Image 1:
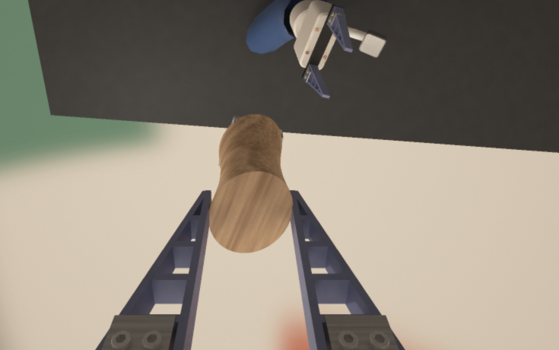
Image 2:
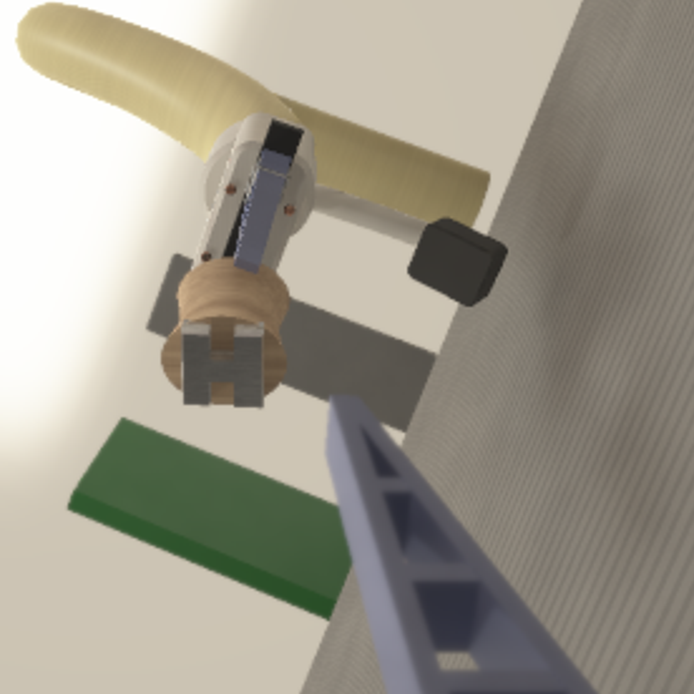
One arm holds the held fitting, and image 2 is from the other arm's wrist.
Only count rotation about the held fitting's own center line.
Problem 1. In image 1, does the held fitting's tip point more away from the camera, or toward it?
Away

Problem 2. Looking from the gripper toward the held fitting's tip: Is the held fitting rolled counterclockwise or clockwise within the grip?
Clockwise

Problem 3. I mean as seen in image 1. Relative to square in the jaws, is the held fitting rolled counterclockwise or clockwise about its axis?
Clockwise
